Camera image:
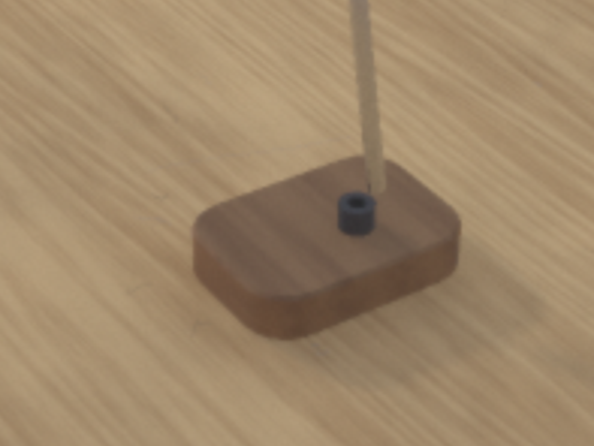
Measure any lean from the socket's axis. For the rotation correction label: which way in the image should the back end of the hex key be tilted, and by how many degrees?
Right, 7°
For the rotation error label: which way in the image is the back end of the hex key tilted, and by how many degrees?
Left, 7°
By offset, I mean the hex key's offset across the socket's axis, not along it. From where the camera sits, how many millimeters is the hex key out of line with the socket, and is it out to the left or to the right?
3.6 mm, to the right
